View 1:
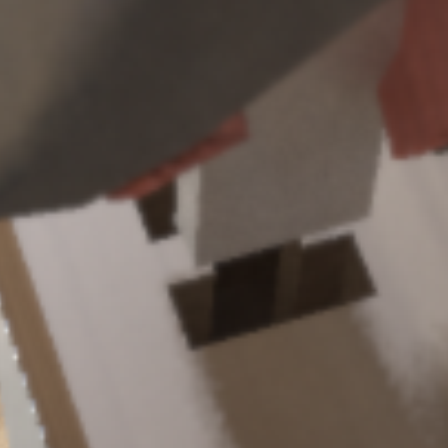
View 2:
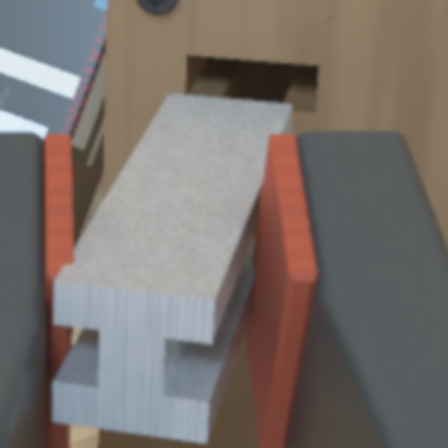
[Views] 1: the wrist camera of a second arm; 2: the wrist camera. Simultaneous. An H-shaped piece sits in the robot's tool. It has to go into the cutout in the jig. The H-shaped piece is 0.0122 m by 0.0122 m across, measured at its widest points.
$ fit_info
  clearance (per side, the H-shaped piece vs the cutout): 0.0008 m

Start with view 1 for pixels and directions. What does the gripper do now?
It's lined up and straight, so push it straight in.
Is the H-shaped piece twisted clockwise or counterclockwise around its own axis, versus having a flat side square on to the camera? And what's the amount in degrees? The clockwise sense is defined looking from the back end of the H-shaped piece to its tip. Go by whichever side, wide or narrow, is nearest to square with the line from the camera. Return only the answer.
counterclockwise, 24°
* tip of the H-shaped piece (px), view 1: (250, 165)
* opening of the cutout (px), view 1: (251, 237)
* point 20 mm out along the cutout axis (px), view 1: (266, 89)
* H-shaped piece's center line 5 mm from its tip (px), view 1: (253, 127)
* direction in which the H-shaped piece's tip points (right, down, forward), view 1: [0.00, 0.57, 0.82]
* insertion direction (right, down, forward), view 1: [0.00, 0.57, 0.82]
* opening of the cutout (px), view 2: (248, 122)
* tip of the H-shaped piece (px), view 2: (227, 157)
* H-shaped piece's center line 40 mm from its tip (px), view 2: (144, 335)
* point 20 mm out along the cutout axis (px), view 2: (217, 193)
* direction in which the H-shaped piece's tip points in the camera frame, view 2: [0.27, -0.40, 0.88]
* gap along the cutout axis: 10.5 mm
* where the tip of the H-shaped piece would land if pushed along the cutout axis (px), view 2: (243, 121)
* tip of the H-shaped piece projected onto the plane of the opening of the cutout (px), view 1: (242, 239)
